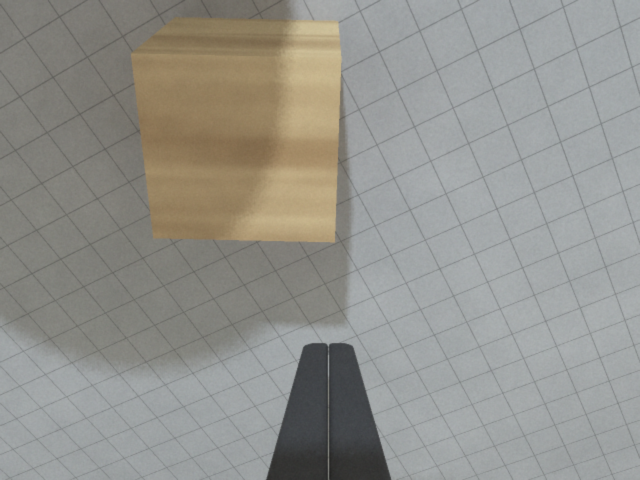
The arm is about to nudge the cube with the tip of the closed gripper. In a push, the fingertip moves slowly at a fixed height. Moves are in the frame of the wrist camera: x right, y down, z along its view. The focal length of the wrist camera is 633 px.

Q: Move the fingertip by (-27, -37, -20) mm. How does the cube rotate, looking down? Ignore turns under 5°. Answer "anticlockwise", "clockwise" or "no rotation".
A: clockwise

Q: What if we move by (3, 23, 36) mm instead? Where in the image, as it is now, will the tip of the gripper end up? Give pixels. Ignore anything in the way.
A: (336, 408)
